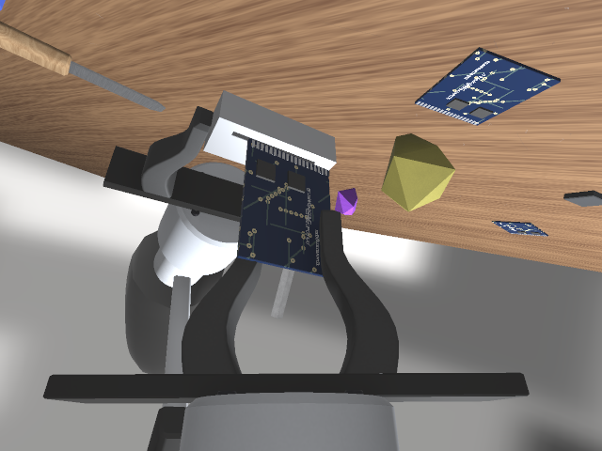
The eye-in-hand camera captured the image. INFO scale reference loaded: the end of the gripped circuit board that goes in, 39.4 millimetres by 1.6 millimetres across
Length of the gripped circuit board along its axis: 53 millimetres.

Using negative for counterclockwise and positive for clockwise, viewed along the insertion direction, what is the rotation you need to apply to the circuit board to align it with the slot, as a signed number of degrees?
-2°
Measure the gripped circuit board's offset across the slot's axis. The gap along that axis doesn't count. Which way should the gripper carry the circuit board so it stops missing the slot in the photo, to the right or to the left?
It should carry it to the left.
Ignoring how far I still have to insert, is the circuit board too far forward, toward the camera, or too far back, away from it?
It's too far forward.
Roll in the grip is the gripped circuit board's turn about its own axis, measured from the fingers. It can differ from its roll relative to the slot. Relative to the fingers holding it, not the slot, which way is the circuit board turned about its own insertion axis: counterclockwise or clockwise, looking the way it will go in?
Clockwise
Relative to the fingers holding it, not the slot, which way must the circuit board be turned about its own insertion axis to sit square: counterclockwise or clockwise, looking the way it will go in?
Counterclockwise
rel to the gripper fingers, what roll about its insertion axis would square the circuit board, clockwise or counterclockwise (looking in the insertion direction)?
counterclockwise
